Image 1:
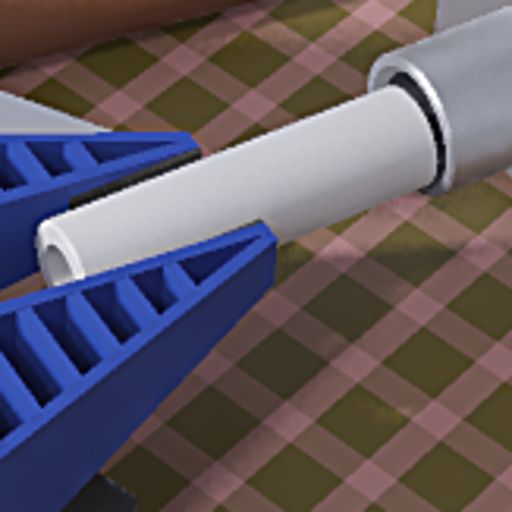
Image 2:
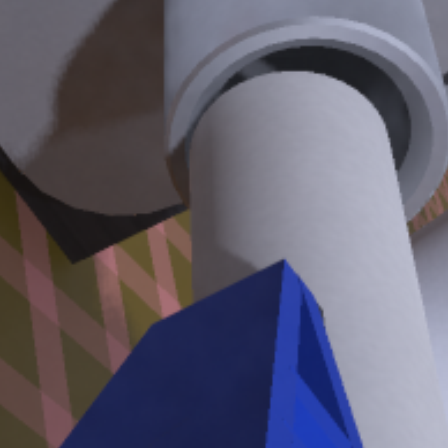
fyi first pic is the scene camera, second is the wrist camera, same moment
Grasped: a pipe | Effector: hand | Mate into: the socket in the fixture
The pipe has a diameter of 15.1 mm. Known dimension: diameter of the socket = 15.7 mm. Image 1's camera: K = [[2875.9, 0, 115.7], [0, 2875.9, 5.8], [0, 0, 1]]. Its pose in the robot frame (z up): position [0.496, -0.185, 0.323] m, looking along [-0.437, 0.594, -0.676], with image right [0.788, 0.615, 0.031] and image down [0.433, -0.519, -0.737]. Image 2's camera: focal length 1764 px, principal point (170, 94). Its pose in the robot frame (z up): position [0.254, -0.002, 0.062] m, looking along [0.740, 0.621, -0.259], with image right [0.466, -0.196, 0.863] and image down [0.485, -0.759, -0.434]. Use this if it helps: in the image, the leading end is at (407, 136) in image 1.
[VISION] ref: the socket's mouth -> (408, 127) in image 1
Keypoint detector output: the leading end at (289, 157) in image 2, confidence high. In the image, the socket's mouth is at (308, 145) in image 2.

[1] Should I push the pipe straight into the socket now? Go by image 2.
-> No. Shift the pipe 1.5 mm right and 0.7 mm closer to the camera. Then guide it straight in.
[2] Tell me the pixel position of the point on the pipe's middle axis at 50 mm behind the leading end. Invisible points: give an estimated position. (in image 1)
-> (102, 258)
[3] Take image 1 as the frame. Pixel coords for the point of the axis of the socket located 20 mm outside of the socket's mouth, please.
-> (290, 174)
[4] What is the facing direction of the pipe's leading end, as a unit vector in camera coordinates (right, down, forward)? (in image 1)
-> [0.87, -0.32, 0.38]
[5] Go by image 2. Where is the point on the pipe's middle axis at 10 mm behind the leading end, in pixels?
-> (298, 234)
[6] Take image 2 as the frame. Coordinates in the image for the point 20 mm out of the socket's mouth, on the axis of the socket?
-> (330, 311)
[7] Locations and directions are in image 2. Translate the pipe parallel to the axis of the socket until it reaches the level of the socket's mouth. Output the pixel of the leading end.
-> (289, 155)
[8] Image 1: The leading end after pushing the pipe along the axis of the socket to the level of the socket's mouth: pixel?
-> (407, 135)
